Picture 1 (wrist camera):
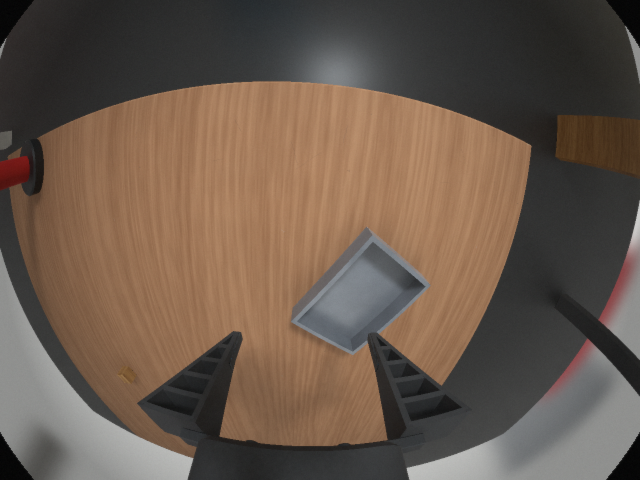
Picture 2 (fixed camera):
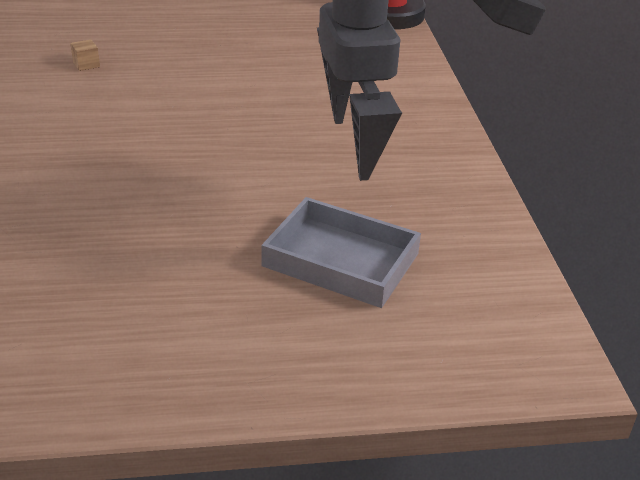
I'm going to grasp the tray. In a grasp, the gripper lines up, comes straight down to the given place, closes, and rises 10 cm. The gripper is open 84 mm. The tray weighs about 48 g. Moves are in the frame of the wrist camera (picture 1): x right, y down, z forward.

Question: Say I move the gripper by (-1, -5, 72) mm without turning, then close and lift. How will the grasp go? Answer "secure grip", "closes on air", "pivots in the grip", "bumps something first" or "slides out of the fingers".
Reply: secure grip

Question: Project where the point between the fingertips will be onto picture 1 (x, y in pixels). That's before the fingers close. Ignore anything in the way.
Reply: (307, 302)

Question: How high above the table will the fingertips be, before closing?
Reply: 9 mm
